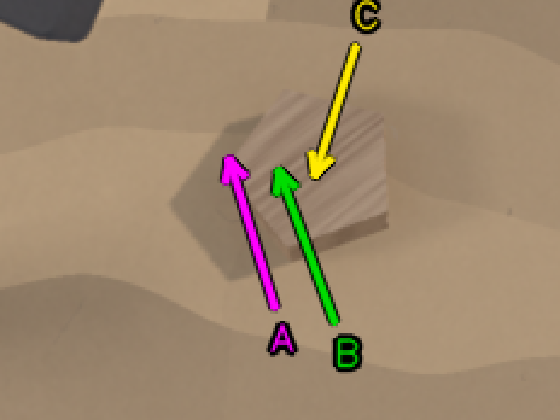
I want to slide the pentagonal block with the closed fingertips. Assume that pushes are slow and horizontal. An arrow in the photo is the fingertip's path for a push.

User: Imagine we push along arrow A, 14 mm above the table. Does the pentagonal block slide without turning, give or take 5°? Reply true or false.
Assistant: false
